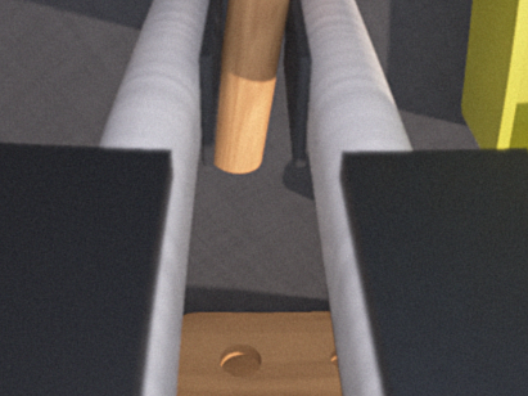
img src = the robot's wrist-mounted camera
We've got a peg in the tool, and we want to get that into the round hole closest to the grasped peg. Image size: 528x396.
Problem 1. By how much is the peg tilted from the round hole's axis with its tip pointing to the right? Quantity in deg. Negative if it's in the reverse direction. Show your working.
Tip at x=235, y=156
30 mm back along its center line: x=253, y=31
If it were straight, that would be at x=236, y=26
The difference has a component of 17.8 px to the right
At about 5.3 px/mm, that's 17.8 / 5.3 = 3.4 mm
Its back end leans asin(3.4 / 30) = 7° that way, so its tip points to the left
Answer: -7
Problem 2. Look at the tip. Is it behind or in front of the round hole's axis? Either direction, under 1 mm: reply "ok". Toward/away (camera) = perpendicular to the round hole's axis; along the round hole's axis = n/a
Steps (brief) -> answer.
Tip at x=235, y=156, round hole at x=240, y=360
Gap along the axis ≈ 67.5 mm
Pushed straight in, it lands at x=239, y=346
Its miss has a component of 13.5 px away from the viewer
Scale that way ≈ 2.81 px/mm
Offset = 13.5 / 2.81 = 4.8 mm
Answer: behind
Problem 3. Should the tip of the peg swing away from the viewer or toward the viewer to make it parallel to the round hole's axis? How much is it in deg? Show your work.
If it were straight, the peg would be seen about 54° from end-on
It's seen about 51° from end-on
Its back end leans 54 - 51 = 3° toward the viewer, so its tip points away from the viewer
Answer: toward, 3°
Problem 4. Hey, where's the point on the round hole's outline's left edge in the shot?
x=219, y=360
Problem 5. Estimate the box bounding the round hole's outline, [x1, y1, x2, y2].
[220, 344, 261, 376]
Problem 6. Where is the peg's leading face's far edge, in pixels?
x=235, y=140
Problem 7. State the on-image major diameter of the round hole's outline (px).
41 px
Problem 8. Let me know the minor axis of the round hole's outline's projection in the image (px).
32 px
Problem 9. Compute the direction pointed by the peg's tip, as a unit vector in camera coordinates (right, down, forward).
[-0.18, 0.86, 0.48]
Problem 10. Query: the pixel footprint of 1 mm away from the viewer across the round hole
2.9
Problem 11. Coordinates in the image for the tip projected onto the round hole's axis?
x=236, y=169
